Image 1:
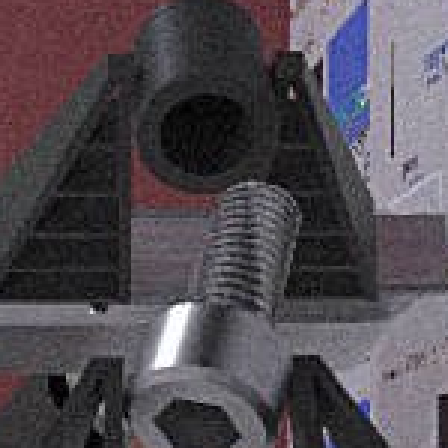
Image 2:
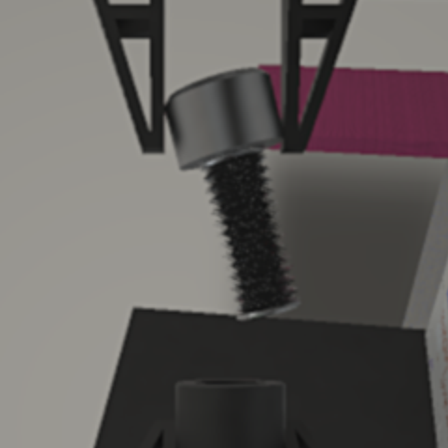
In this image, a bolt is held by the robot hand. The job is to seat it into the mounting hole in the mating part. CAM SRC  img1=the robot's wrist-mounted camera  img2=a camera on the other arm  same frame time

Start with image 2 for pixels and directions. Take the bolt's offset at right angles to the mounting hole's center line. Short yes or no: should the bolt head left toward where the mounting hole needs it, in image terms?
Yes
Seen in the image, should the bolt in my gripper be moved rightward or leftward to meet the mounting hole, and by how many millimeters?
Leftward, 6.9 mm
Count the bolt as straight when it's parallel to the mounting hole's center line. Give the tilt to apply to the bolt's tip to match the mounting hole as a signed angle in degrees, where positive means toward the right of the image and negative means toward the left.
-14°
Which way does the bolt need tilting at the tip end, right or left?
Left
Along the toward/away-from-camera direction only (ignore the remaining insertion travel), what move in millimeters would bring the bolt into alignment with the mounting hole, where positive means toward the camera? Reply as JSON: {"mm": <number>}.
{"mm": -3.8}
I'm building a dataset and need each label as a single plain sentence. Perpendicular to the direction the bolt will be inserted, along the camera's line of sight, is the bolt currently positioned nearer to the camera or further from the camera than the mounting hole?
It is positioned nearer to the camera.
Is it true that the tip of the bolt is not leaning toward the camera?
Yes
